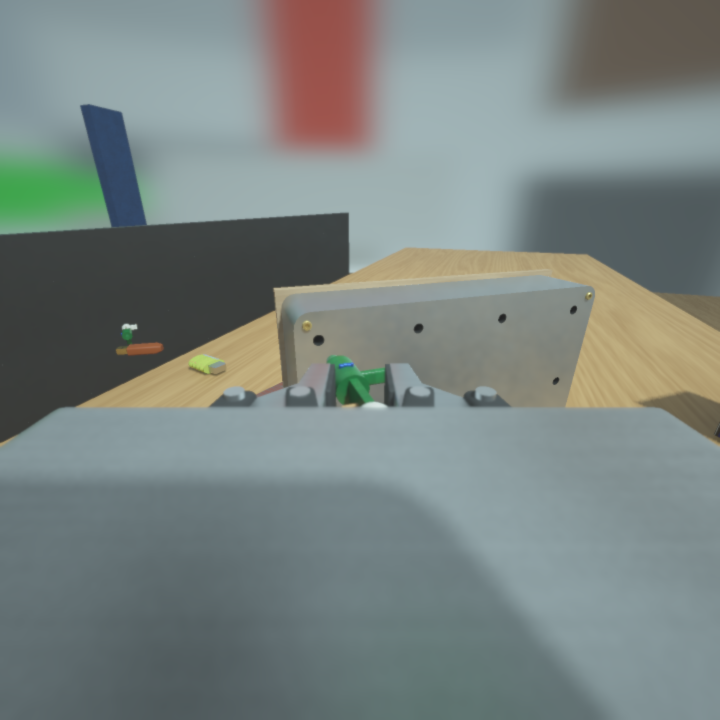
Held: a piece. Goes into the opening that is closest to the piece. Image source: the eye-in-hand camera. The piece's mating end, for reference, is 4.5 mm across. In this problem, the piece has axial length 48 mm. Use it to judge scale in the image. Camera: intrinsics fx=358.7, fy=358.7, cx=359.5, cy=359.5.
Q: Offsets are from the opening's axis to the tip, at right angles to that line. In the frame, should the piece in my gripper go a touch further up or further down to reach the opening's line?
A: down

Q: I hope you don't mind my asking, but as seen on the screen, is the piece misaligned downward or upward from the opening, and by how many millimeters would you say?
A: Upward, 2 mm

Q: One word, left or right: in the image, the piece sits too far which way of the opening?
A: left

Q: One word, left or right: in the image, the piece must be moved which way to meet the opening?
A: right
